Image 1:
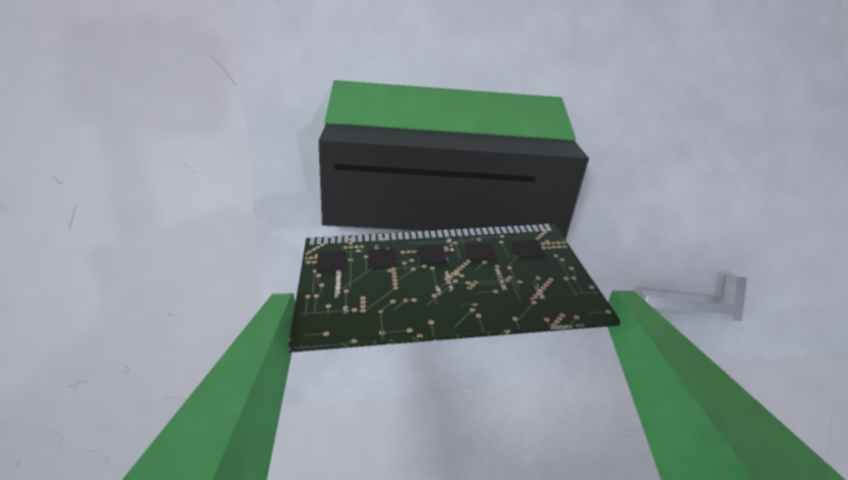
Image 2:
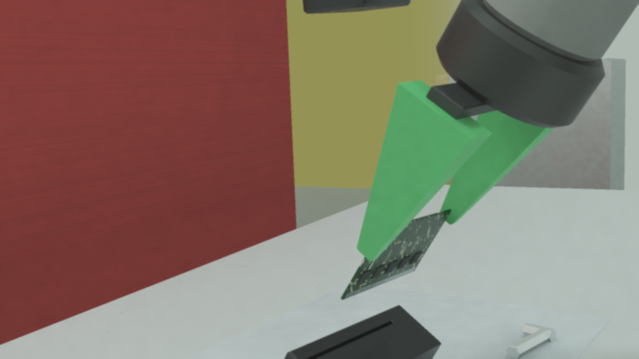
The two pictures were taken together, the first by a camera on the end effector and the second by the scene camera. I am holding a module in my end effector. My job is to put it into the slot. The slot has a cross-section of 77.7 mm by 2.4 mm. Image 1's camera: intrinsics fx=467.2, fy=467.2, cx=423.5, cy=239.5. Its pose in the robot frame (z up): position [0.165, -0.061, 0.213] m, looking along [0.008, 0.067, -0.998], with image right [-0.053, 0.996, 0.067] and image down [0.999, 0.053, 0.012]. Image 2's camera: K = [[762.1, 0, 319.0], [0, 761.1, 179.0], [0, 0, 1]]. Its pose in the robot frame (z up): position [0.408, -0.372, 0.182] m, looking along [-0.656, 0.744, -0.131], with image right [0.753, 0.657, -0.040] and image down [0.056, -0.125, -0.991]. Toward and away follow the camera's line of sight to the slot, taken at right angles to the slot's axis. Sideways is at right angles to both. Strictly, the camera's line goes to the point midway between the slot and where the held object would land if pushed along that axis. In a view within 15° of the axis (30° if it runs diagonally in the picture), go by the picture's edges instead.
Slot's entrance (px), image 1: (436, 173)
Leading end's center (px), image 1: (433, 232)
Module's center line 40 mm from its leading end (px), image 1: (456, 322)
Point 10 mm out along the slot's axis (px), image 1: (438, 185)
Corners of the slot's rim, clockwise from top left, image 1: (337, 164), (533, 176), (532, 182), (337, 170)
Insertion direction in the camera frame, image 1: [-0.03, -0.53, 0.84]
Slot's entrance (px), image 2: (352, 339)
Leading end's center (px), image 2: (379, 284)
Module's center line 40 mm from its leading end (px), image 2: (414, 225)
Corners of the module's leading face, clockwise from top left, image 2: (342, 297), (410, 270), (412, 272), (344, 299)
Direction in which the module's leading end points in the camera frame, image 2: [-0.43, 0.82, 0.39]
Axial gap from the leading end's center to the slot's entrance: 43.5 mm
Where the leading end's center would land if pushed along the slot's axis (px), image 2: (349, 341)
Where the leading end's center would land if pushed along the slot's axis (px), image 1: (428, 173)
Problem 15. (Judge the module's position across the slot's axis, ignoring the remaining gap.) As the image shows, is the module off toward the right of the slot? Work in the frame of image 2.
No
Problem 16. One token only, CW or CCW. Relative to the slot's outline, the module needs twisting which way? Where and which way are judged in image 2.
CW
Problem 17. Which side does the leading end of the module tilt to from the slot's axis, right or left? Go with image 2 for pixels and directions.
Left
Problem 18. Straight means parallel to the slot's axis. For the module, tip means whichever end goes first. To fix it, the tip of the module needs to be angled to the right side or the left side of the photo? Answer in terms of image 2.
It needs to be angled to the right side.
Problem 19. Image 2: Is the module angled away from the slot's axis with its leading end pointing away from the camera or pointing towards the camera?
Towards
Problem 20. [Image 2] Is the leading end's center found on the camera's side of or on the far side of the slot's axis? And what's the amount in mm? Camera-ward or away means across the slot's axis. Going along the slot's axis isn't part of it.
Camera's side, 2.9 mm
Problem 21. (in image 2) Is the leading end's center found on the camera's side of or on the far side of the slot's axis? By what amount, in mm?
Camera's side, 2.9 mm
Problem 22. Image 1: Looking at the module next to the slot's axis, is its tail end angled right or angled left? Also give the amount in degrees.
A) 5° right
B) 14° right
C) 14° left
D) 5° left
A
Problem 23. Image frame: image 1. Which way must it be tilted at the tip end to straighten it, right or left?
right
